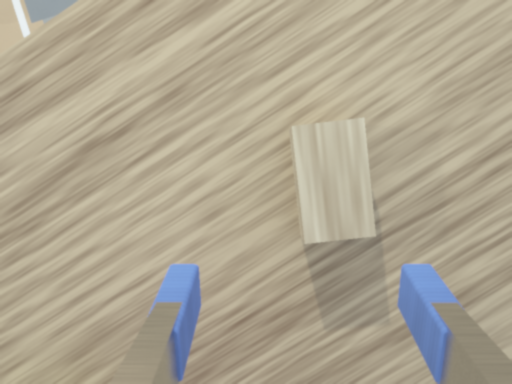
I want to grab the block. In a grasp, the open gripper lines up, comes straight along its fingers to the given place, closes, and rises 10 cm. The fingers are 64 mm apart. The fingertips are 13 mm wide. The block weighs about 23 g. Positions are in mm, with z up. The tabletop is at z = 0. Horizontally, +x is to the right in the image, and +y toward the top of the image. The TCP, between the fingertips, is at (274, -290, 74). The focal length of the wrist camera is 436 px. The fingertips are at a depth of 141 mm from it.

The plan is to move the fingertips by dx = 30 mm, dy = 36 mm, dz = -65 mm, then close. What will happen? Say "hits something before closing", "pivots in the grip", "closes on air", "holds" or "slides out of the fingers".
holds
